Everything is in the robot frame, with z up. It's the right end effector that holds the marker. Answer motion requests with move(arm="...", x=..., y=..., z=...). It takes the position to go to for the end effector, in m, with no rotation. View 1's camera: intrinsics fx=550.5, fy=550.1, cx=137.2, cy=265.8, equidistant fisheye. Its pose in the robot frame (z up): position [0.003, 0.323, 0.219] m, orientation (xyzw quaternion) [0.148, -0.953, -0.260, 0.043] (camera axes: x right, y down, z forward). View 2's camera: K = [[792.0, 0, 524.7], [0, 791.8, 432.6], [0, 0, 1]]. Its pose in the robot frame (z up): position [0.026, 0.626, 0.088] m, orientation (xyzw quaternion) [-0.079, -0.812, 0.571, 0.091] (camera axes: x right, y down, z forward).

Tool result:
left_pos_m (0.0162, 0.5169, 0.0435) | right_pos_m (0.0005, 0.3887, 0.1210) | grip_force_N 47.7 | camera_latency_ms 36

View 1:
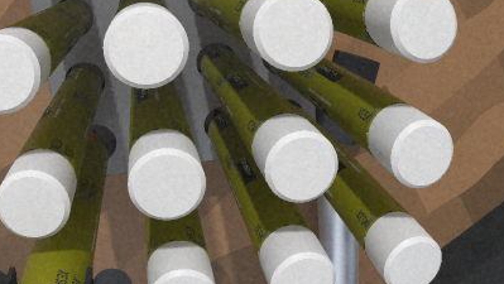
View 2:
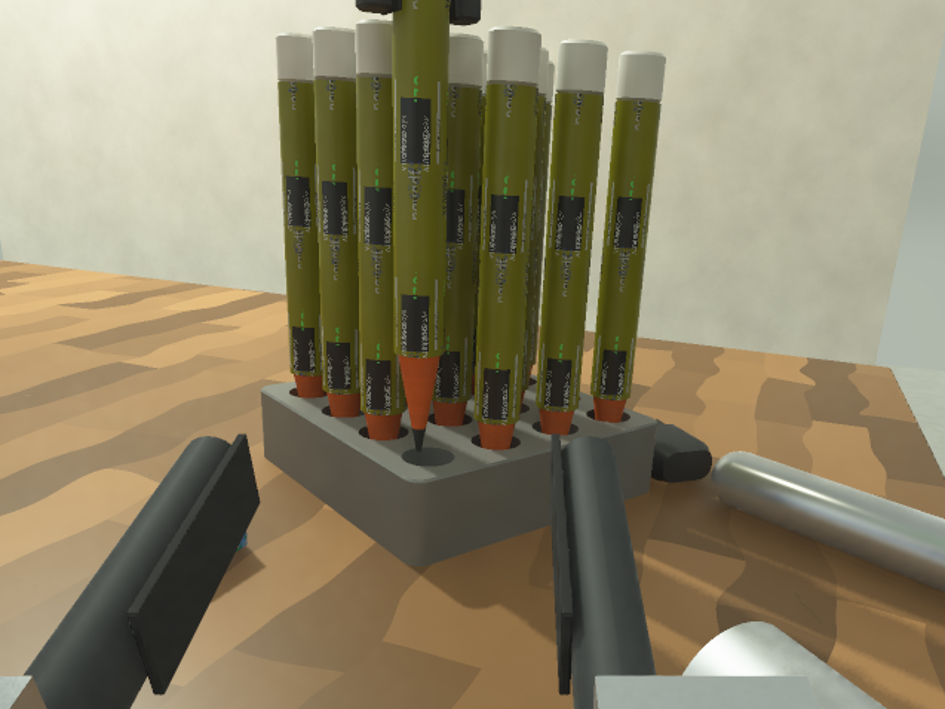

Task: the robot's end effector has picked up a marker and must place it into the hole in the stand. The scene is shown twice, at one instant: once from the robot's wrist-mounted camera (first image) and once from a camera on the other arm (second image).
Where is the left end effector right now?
(0.0162, 0.5169, 0.0435)
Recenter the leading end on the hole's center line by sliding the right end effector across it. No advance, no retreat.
move(arm="right", x=-0.0019, y=0.3934, z=0.1210)
